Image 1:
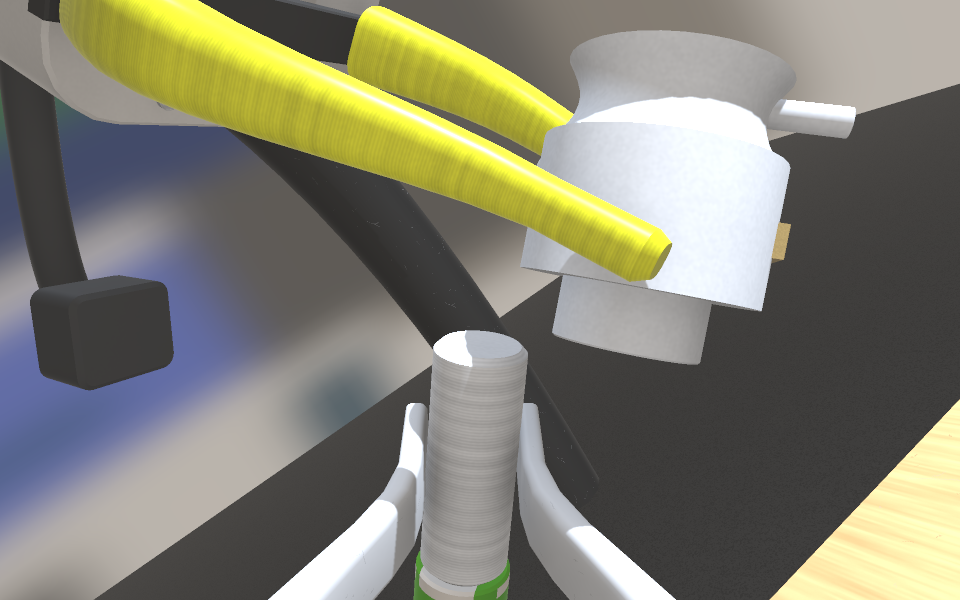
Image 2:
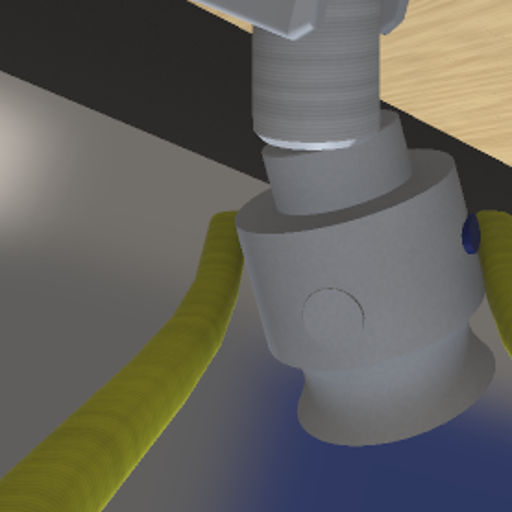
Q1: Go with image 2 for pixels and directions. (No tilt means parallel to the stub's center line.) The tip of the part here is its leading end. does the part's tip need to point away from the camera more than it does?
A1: no

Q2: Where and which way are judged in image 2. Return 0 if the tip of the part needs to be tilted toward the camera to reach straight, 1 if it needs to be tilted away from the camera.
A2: 0

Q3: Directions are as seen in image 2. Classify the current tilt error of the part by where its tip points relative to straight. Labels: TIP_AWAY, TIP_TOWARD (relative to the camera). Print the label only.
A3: TIP_AWAY

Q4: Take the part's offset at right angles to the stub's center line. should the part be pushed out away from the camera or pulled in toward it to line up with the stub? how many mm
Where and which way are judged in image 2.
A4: pulled in toward the camera, 27 mm

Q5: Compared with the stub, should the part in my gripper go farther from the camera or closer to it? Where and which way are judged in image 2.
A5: It should go closer to the camera.

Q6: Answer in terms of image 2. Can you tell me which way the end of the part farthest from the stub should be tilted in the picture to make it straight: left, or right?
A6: Left

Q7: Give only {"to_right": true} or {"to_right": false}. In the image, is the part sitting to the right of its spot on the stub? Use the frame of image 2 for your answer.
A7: {"to_right": true}

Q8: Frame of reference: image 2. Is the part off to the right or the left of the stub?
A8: It's off to the right.

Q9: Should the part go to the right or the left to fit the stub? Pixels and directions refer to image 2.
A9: It should go to the left.
